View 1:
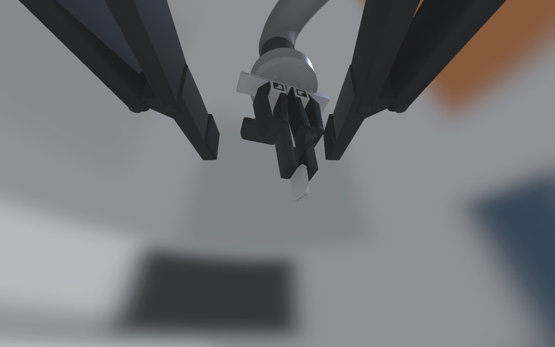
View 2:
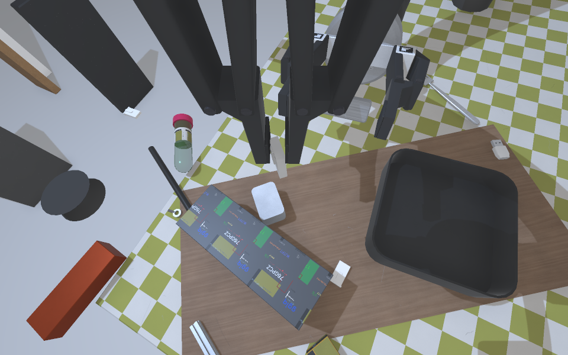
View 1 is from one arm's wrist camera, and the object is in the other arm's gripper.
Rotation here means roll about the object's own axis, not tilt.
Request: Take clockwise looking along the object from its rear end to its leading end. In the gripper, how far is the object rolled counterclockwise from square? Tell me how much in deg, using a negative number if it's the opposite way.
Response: 18.0
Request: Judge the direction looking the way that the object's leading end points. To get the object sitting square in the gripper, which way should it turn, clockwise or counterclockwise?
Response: clockwise
